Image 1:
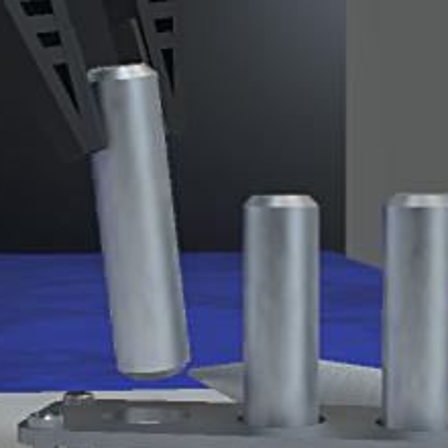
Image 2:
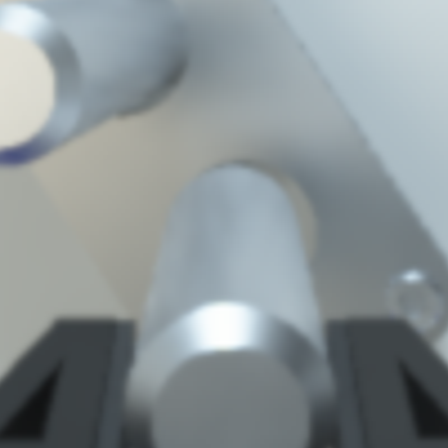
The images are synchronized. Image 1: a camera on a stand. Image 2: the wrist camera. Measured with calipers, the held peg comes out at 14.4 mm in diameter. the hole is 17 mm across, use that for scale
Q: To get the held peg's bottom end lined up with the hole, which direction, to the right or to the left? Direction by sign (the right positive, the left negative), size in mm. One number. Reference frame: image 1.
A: -1.7

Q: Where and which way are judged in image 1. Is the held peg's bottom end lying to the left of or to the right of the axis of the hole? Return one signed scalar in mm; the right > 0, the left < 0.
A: 1.7

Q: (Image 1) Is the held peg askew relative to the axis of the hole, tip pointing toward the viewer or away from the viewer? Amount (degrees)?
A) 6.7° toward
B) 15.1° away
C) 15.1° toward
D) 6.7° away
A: D

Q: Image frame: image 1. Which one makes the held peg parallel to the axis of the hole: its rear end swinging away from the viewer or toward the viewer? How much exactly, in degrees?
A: away, 6.7°

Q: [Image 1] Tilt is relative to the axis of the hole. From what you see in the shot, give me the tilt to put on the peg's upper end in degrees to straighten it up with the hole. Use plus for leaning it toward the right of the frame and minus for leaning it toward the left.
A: 6.3°

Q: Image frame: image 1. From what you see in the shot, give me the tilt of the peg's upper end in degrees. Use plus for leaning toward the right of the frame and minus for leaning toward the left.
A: -6.3°

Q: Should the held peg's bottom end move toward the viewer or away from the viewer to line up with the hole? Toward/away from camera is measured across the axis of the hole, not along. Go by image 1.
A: away
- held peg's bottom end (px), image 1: [154, 372]
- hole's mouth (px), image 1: [146, 415]
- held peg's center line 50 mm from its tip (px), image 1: [123, 115]
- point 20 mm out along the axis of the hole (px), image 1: [145, 313]
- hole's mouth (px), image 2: [243, 232]
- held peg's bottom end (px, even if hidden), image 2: [231, 228]
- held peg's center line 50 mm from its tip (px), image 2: [231, 377]
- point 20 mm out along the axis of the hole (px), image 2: [213, 276]
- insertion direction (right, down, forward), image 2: [0.14, 0.00, 0.99]
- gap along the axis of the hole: 8.7 mm
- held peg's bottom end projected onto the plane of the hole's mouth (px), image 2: [243, 211]
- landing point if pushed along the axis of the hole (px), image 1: [155, 416]

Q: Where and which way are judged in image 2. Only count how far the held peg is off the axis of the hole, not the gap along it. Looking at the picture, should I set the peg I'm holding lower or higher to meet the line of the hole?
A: lower

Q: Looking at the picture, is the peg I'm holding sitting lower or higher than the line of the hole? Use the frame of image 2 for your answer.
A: higher
